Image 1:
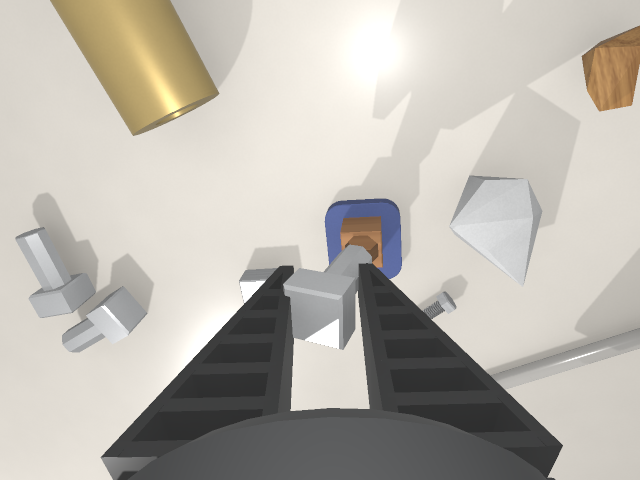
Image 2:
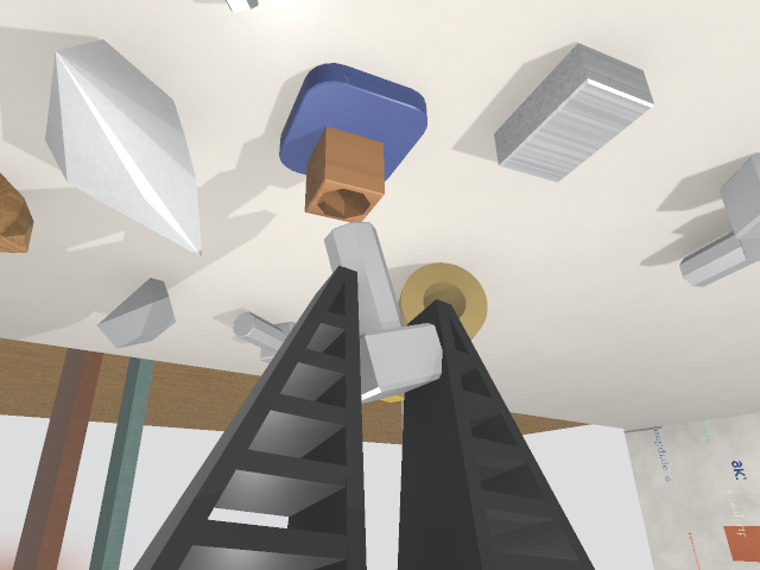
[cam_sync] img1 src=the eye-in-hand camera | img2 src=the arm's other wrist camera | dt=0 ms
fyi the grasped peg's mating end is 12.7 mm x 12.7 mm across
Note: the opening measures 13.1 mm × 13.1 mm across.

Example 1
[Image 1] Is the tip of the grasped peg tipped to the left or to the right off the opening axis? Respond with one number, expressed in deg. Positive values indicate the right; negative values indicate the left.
+16

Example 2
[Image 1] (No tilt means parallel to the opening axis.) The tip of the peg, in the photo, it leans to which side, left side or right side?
right
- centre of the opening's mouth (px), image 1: (361, 250)
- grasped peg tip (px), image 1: (356, 260)
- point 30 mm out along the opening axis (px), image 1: (358, 288)
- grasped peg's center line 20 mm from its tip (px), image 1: (337, 285)
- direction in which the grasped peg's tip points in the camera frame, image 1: [0.39, -0.38, 0.84]
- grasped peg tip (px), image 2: (349, 233)
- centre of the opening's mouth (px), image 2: (343, 204)
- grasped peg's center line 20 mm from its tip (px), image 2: (370, 306)
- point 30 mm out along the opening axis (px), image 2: (342, 311)
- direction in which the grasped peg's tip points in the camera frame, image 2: [-0.27, -0.92, 0.29]
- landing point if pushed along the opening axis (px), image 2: (349, 205)
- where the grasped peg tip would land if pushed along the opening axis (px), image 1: (357, 250)

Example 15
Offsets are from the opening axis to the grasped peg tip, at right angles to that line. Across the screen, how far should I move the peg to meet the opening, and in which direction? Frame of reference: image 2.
1.6 mm to the left
